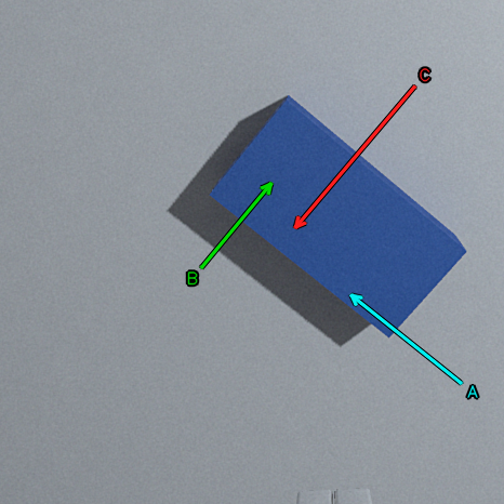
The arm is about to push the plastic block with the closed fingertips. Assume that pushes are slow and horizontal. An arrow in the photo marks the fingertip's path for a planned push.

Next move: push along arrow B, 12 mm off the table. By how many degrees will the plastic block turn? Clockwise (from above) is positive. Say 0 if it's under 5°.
21
